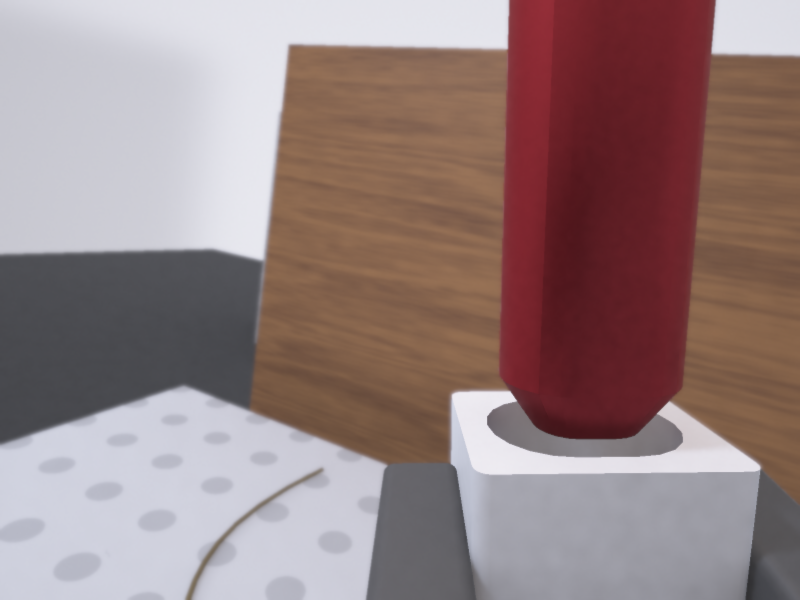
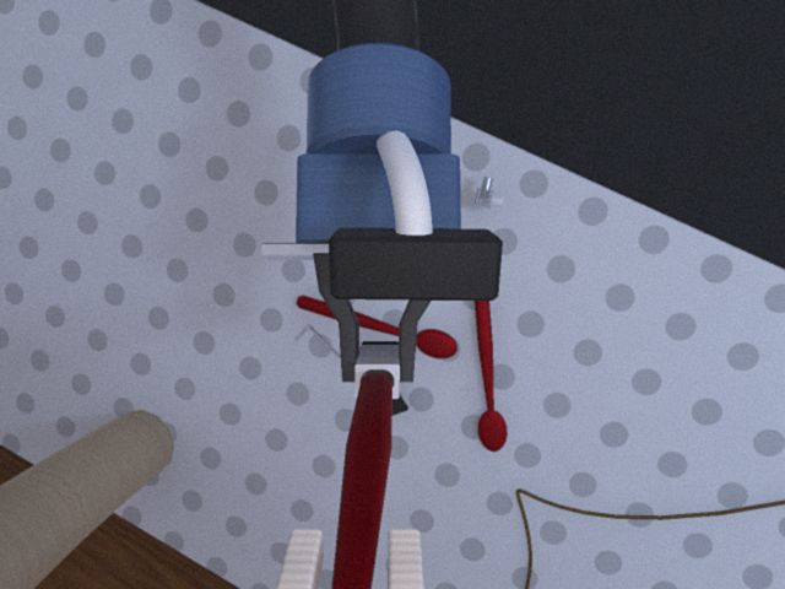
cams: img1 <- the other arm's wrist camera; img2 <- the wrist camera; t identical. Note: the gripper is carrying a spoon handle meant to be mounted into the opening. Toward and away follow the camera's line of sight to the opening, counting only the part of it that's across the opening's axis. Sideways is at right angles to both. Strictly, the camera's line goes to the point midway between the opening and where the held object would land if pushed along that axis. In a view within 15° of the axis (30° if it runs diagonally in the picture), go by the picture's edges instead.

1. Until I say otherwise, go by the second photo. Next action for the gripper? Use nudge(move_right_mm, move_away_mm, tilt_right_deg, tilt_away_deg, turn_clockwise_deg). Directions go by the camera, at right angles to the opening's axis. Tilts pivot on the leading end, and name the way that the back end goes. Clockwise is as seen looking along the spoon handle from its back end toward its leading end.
nudge(0.2, 0.1, 0, 0, 0)

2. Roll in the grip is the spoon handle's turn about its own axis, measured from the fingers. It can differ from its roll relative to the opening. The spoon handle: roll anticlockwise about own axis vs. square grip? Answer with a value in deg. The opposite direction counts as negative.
0.0
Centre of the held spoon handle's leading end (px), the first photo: [584, 423]
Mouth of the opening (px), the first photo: [580, 424]
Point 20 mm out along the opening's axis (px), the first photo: [594, 172]
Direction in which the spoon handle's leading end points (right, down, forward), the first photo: [0.00, 0.99, 0.16]
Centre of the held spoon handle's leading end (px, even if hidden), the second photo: [376, 381]
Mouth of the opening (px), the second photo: [377, 381]
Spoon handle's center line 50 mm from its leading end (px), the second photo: [370, 431]
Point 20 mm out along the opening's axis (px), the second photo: [375, 397]
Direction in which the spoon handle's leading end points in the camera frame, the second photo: [0.00, -0.13, 0.99]
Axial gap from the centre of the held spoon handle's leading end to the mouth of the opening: 0.2 mm
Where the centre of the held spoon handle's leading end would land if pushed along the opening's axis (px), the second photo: [376, 381]
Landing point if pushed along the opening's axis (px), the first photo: [584, 425]

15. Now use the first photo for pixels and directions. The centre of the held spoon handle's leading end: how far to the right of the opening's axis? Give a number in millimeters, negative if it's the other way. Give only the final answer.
0.3
